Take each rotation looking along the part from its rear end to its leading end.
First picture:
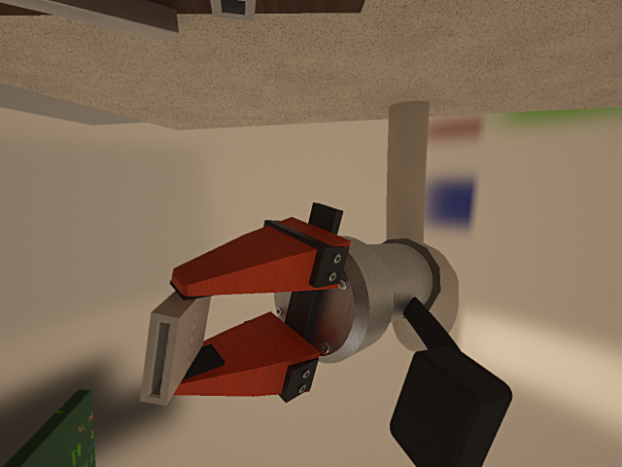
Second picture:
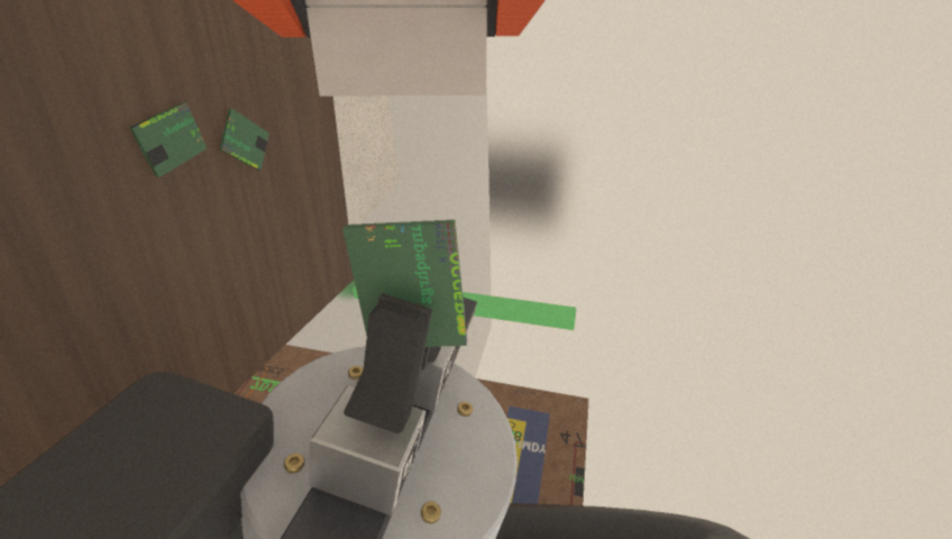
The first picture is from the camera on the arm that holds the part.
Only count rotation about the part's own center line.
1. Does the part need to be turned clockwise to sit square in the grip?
no
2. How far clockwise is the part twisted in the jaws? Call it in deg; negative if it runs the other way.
10
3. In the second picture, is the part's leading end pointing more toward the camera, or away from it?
toward
